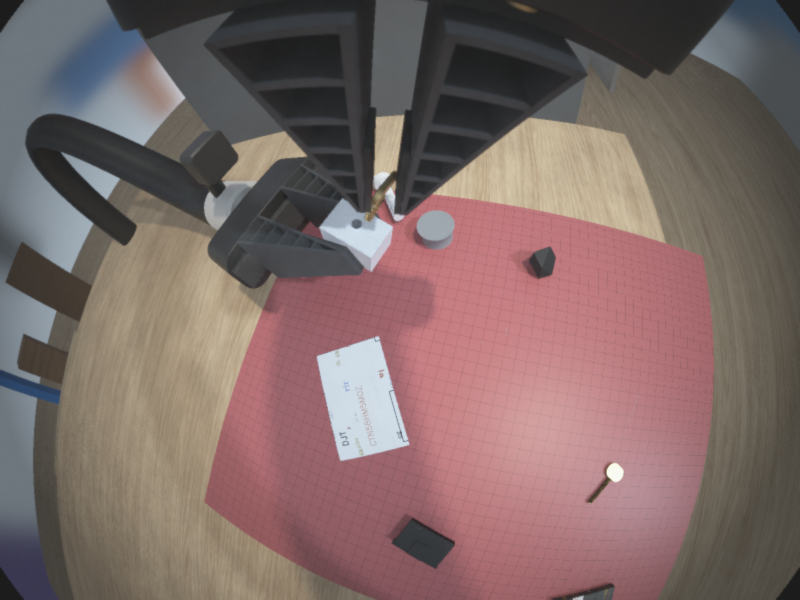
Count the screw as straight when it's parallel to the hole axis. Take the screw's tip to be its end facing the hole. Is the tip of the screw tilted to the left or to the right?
The tip is tilted to the left.
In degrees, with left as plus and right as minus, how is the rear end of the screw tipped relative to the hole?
-11°
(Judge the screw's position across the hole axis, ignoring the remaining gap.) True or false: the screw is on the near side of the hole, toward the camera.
False
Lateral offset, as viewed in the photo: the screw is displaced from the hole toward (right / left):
Right
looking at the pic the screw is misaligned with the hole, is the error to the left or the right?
to the right
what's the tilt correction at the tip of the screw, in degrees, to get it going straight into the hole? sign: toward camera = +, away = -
+7°
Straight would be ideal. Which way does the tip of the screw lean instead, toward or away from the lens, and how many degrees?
Away from the lens, 7°
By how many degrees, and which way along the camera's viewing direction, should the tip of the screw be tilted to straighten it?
7° toward the camera
